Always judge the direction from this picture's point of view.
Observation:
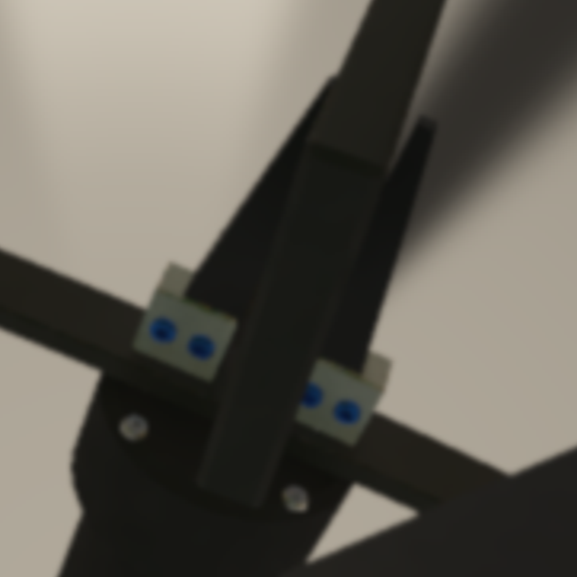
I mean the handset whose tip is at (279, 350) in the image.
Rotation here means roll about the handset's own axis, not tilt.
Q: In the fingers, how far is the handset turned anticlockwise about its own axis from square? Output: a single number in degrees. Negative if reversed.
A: 5
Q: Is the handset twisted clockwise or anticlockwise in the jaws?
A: Anticlockwise
